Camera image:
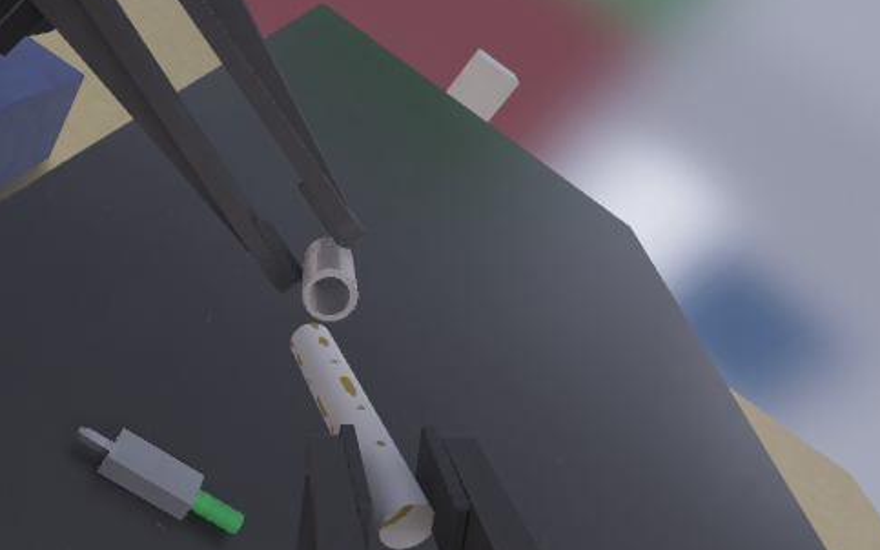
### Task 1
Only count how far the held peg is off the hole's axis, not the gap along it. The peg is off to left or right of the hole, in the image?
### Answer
Left
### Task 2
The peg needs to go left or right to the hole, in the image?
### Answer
Right
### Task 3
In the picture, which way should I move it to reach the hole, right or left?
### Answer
right
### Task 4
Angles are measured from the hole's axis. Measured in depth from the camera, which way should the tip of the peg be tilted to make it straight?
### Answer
Away from the camera
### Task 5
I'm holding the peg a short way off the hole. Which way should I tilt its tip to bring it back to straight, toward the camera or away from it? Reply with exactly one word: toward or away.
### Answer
away
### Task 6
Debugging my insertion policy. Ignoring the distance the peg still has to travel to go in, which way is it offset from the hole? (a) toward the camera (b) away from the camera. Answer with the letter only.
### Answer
a
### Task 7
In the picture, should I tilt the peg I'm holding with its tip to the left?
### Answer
No
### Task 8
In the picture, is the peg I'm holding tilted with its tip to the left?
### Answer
Yes
